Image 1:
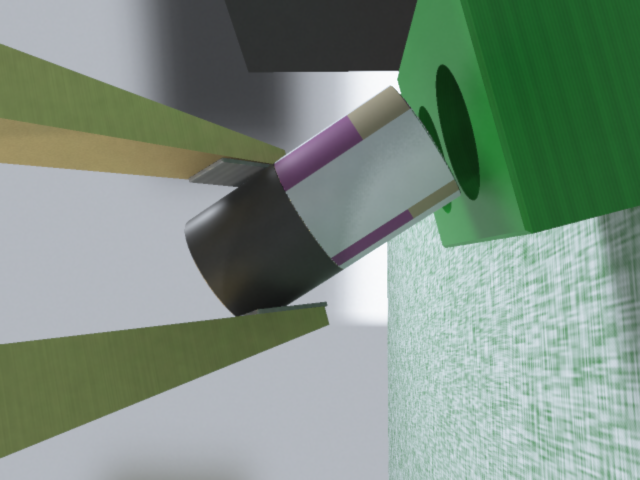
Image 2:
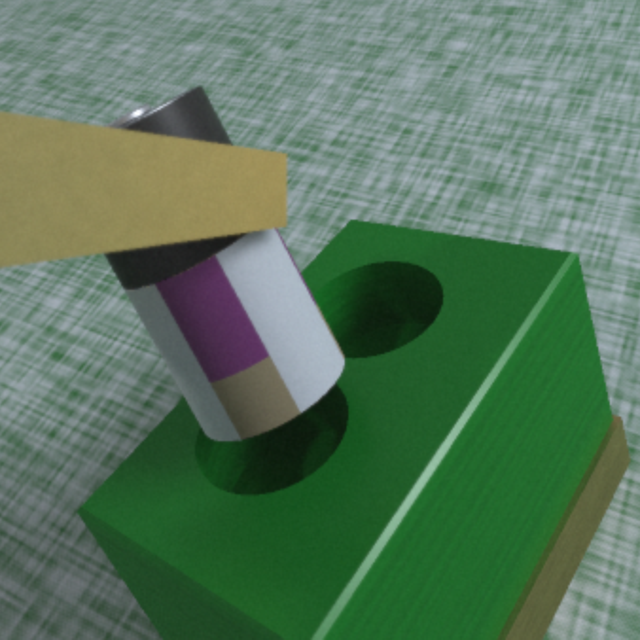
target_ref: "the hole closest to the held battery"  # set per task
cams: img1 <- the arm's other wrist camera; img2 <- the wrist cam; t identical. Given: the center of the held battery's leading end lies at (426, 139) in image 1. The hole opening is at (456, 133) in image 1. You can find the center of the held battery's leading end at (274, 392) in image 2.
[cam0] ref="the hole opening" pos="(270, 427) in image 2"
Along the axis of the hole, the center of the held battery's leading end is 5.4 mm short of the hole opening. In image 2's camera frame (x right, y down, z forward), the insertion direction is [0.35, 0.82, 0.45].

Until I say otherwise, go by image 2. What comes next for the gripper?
Tilt the held battery's tail end 3.3° to the right and 18.6° toward the viewer, pivoting on its tip. Move the held battery 3.0 mm to the left and 0.9 mm toward the viewer. Then guide it straight in.
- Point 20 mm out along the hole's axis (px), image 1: (356, 160)
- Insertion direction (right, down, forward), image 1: [0.97, -0.26, -0.03]
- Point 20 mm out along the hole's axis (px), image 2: (227, 337)
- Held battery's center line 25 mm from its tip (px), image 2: (202, 261)
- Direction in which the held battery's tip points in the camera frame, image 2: [0.46, 0.87, 0.14]
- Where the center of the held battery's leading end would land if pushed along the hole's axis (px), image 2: (284, 415)
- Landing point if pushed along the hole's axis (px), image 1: (452, 132)
